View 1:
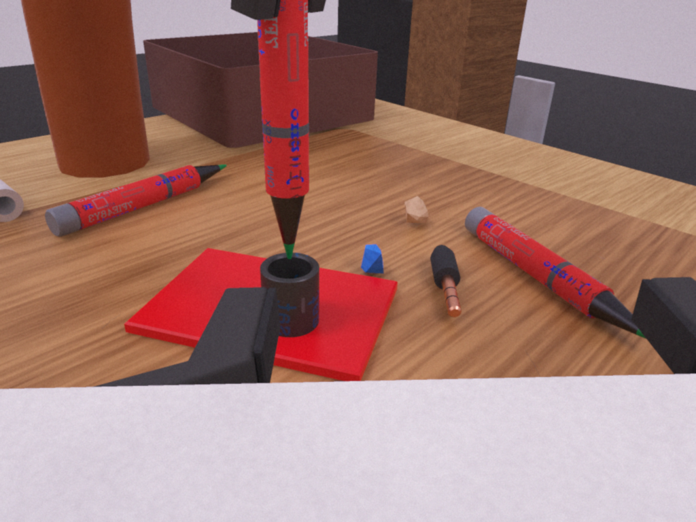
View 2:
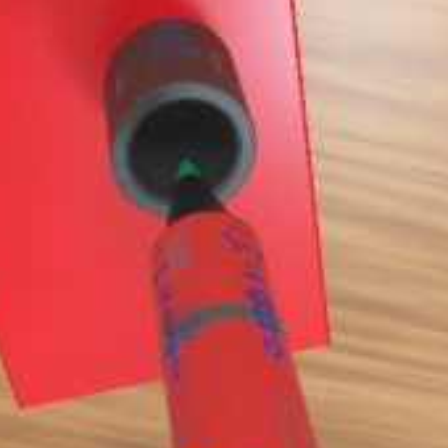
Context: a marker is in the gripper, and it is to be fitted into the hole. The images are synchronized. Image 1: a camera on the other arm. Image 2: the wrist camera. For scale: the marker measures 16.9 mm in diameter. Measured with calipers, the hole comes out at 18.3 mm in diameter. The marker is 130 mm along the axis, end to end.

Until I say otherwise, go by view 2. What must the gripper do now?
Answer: It's lined up and straight, so guide it straight in.
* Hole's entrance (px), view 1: [289, 266]
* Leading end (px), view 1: [289, 257]
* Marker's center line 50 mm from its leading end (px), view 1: [286, 141]
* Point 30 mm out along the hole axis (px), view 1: [287, 200]
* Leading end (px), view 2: [185, 165]
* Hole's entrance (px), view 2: [183, 154]
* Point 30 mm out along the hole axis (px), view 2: [202, 246]
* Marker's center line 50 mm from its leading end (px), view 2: [221, 339]
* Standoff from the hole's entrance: 4.0 mm
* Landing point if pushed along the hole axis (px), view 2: [183, 154]
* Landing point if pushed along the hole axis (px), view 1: [289, 266]
